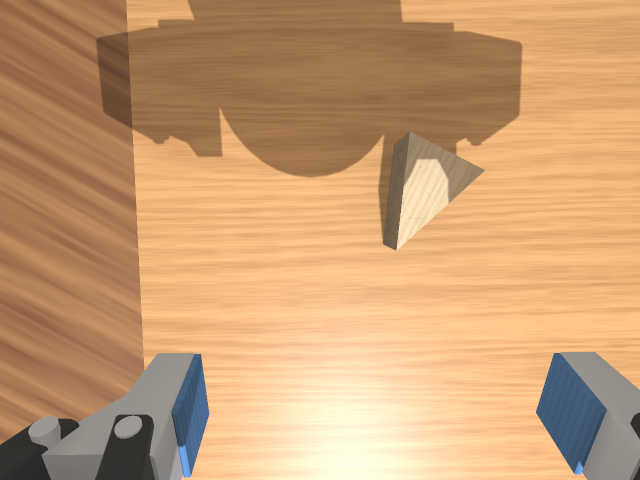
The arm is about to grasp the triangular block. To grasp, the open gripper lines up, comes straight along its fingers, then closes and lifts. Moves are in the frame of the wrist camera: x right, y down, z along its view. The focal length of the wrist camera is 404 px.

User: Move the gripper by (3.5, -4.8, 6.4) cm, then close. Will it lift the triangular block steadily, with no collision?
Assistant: No

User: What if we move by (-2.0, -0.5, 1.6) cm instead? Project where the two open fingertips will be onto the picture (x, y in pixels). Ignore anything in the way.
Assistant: (150, 345) and (441, 344)
